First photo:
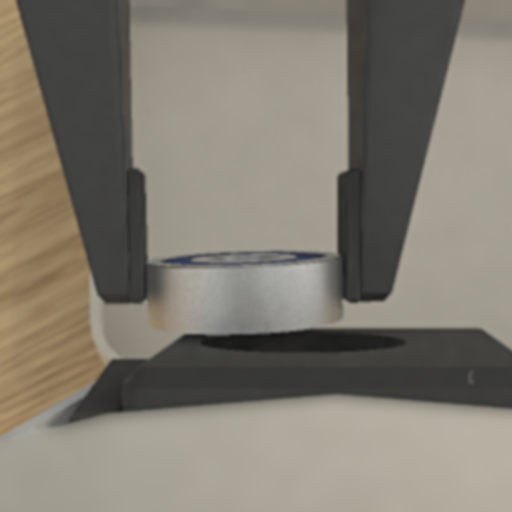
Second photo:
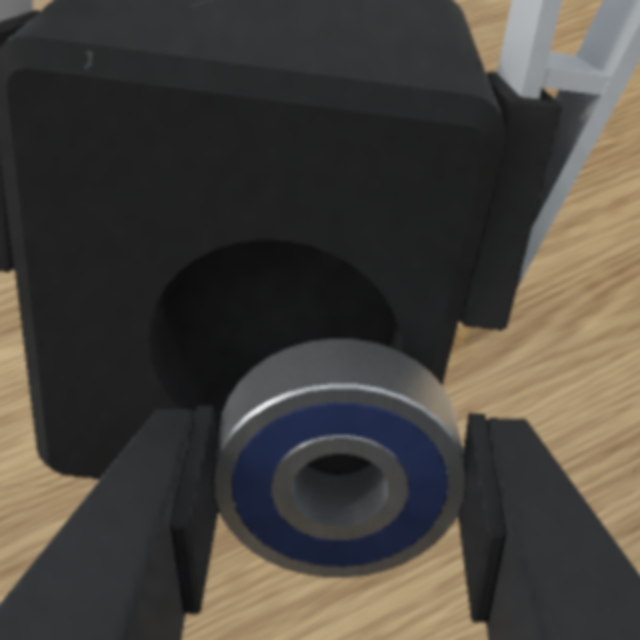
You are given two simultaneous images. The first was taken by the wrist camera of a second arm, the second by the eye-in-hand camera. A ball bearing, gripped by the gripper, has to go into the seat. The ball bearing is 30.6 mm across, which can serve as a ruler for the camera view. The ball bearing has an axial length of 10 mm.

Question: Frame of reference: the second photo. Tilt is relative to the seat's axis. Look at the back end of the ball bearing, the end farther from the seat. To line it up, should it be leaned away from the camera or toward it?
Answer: Away
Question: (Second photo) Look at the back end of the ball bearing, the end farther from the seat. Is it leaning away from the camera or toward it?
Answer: Toward it
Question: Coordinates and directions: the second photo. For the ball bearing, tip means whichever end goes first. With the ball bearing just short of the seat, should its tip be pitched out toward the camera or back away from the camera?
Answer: Out toward the camera
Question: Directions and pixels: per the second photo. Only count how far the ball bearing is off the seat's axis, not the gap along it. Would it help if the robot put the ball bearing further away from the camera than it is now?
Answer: No
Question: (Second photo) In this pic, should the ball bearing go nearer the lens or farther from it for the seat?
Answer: Nearer
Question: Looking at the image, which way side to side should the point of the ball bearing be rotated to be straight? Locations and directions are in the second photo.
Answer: Right
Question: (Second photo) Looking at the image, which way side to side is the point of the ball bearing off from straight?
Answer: Left
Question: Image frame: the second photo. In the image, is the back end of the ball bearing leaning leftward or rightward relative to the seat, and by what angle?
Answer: Rightward, 2°
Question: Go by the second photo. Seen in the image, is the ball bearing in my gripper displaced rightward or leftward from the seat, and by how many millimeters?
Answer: Rightward, 8.8 mm
